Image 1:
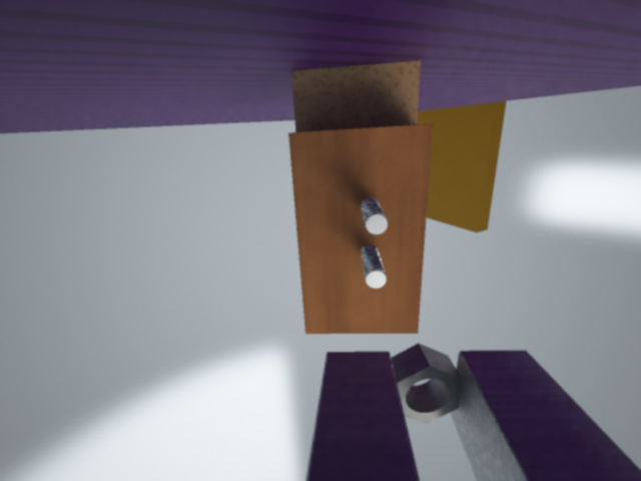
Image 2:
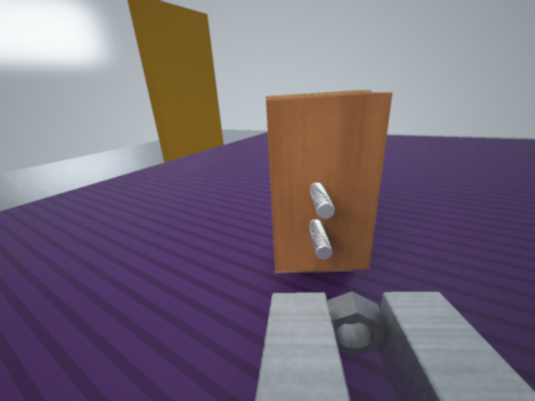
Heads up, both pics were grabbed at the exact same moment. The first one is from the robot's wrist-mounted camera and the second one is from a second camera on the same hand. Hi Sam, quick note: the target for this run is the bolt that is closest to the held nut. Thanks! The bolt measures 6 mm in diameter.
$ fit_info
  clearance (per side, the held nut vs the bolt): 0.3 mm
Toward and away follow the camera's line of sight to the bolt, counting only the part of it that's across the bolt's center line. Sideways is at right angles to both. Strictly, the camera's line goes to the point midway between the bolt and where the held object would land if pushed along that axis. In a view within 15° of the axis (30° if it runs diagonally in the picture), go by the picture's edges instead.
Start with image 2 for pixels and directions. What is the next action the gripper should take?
Tilt the held nut's rear end 5 deg to the right, pivoting on its leading end. Move the held nut 3.1 mm to the right and 2.6 mm toward the viewer. Then slide it straight on.

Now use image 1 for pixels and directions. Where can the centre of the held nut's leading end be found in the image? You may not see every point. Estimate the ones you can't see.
[415, 369]

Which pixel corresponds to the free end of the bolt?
[376, 279]

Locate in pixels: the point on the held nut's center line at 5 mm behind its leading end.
[427, 395]

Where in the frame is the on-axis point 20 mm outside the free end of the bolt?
[386, 322]

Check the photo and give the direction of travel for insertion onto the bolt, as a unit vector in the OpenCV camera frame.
[0.07, -0.35, 0.94]

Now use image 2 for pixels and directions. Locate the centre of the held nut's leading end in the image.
[349, 312]

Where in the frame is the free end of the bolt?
[325, 211]

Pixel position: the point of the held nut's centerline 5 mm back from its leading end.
[354, 335]

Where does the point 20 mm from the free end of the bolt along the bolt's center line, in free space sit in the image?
[340, 246]

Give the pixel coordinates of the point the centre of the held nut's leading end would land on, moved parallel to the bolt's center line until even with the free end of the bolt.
[319, 220]

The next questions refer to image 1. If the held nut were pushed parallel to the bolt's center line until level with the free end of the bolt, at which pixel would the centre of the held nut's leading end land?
[383, 268]

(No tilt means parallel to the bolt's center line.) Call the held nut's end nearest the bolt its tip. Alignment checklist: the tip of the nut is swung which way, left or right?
left

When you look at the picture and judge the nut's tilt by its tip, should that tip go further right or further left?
The tip should go further right.
